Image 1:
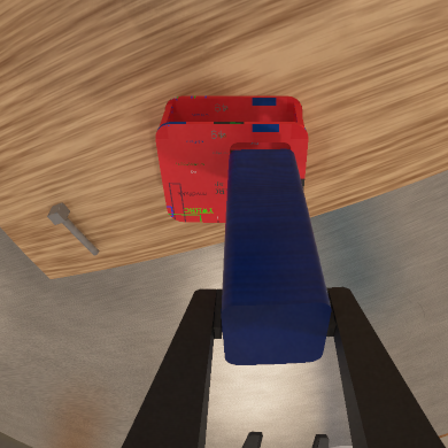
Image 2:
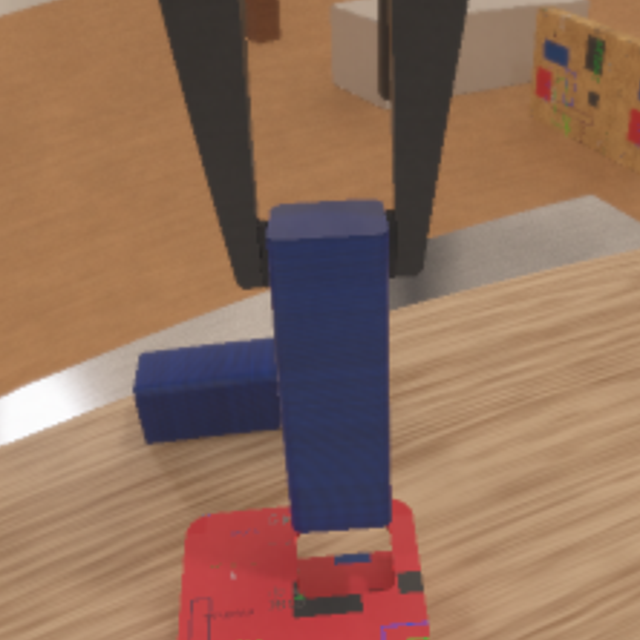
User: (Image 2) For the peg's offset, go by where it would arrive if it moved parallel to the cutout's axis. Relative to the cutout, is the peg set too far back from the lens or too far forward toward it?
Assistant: Too far back from the lens, 7.5 mm.
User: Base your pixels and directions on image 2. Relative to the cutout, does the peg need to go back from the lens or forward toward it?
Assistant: Forward toward the lens, 7.5 mm.
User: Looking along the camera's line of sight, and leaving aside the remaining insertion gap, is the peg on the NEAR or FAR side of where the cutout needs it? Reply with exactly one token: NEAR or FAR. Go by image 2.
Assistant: FAR
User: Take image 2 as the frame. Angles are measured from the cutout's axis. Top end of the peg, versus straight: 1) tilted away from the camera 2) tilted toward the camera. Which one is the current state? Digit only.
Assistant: 1
